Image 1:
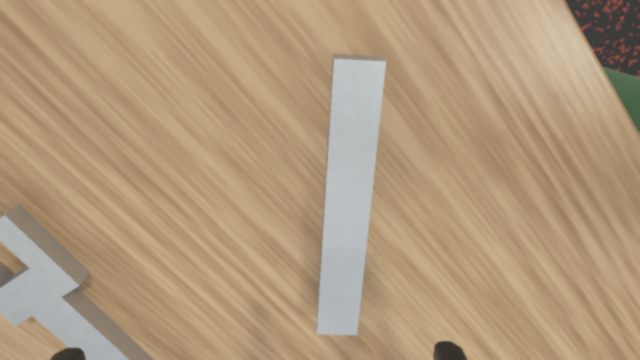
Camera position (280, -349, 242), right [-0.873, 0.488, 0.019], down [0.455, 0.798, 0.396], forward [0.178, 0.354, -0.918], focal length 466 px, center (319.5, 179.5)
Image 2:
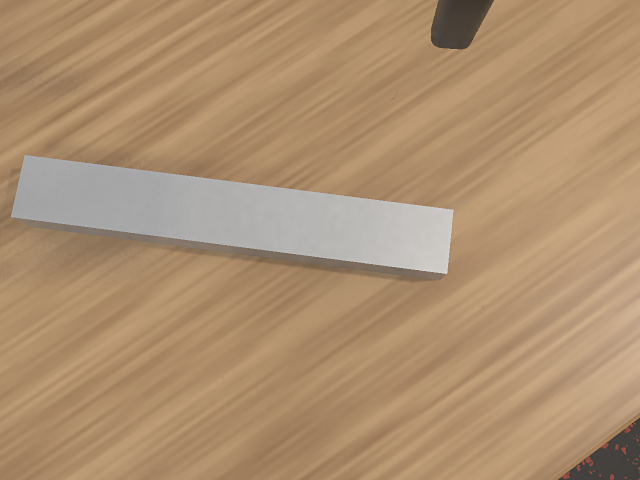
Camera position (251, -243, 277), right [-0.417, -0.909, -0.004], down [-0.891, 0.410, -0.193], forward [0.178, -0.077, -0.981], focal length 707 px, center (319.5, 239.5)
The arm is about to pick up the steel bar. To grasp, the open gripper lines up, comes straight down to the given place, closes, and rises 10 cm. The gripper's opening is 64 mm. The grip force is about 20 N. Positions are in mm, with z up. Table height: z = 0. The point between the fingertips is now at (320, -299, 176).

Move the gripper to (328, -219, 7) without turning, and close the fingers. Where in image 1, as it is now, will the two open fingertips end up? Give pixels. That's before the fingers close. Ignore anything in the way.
(294, 237) and (404, 235)

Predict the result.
It's held firmly, and lifts cleanly.

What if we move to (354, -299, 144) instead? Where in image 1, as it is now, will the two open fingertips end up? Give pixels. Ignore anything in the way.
(37, 316) and (284, 312)

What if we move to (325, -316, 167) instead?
(21, 274) and (360, 269)

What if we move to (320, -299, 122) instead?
(167, 219) and (388, 216)
